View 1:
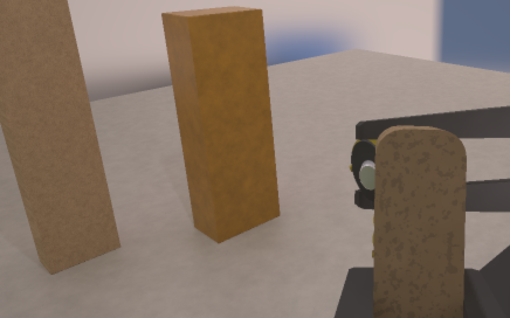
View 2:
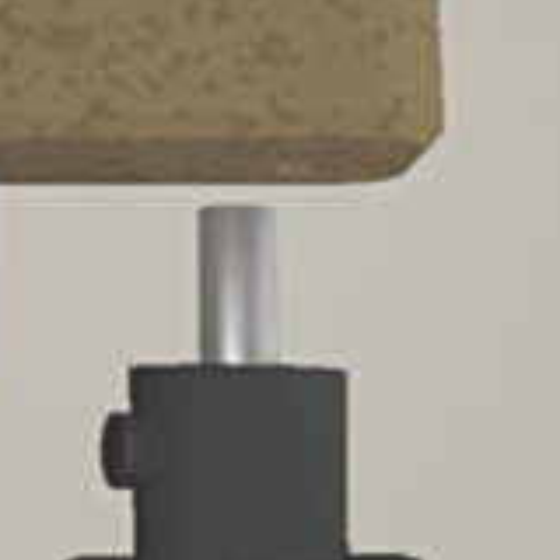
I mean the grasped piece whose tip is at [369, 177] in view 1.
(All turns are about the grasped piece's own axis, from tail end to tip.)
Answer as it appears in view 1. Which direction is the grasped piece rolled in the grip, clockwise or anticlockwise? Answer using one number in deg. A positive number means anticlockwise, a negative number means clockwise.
19
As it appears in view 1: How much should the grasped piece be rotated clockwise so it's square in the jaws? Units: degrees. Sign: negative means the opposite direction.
19
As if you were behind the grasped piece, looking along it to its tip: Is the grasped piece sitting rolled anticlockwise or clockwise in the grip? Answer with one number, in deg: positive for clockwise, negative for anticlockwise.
19
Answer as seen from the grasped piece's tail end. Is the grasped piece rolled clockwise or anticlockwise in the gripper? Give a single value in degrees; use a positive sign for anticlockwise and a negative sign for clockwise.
-19
